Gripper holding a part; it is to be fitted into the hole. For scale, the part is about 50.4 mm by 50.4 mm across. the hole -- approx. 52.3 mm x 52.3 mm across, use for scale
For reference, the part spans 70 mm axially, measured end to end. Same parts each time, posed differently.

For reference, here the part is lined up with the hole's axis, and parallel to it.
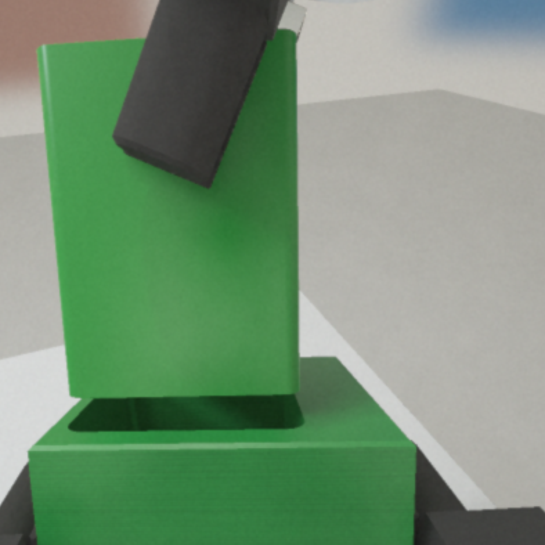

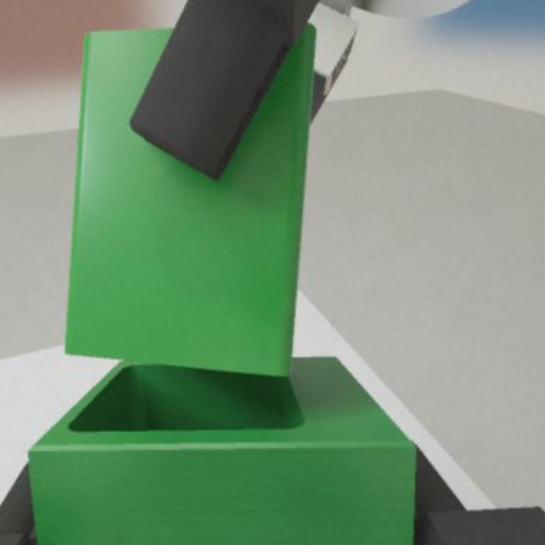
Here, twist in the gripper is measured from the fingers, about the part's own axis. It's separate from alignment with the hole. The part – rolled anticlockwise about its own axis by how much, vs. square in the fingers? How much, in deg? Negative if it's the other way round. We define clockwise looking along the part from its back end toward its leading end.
0
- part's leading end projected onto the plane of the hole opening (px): (198, 389)
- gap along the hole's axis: 10.2 mm

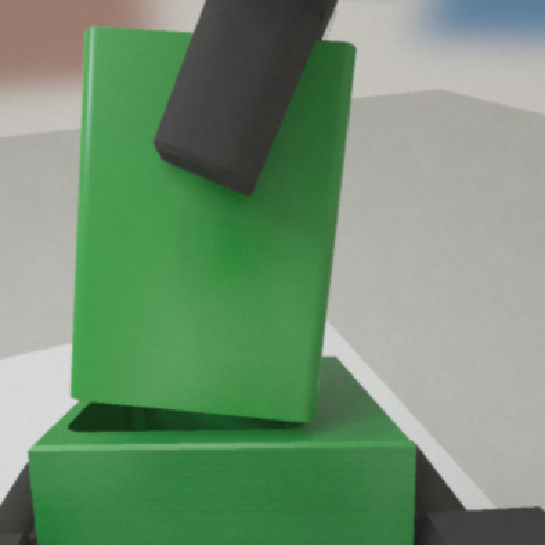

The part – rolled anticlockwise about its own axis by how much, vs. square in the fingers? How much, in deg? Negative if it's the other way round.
0
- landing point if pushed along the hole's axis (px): (201, 396)
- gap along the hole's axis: 5.2 mm

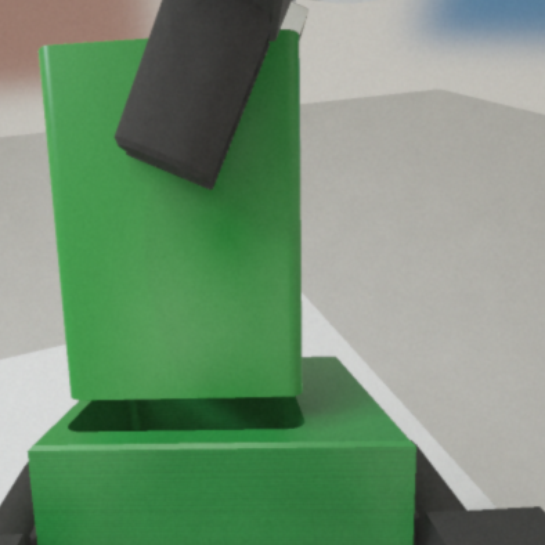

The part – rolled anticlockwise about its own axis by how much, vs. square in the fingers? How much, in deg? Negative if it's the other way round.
0
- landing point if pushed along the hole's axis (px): (196, 389)
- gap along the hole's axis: 6.8 mm

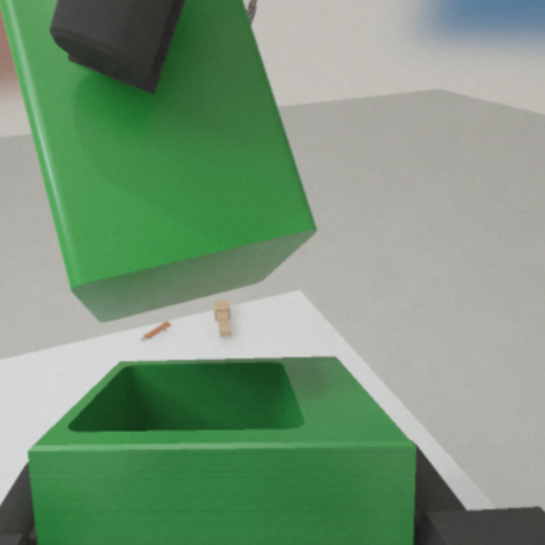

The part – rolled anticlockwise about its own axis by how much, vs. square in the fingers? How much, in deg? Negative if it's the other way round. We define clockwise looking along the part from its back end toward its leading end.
16
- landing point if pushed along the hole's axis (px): (196, 396)
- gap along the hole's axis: 29.0 mm

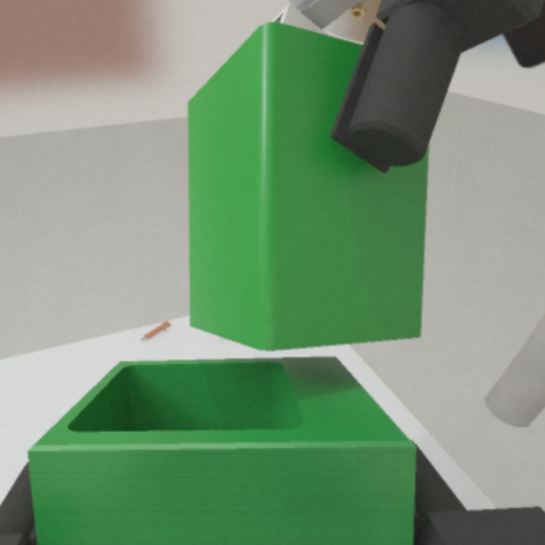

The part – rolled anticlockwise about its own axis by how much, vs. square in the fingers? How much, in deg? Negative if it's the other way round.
0
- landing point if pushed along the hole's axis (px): (295, 370)
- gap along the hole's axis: 12.2 mm

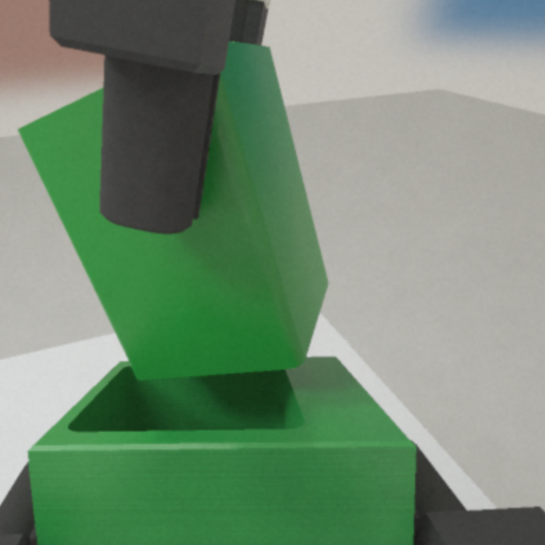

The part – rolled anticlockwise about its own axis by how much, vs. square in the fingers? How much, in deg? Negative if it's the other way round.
-11
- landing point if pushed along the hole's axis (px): (239, 368)
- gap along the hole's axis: 13.3 mm

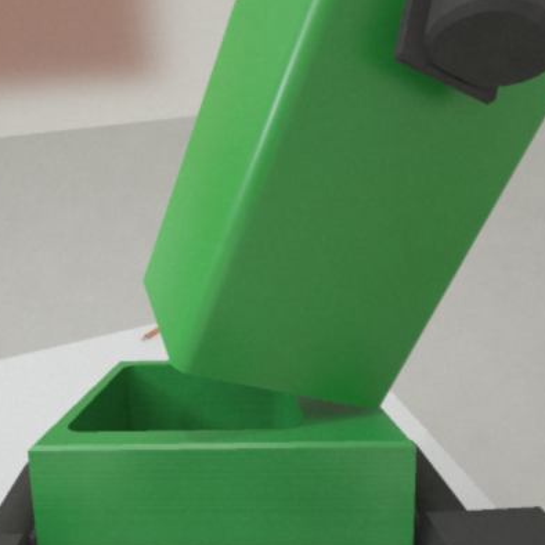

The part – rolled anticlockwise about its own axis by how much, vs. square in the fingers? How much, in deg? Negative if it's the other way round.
5
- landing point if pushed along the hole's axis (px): (250, 395)
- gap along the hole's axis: 15.3 mm
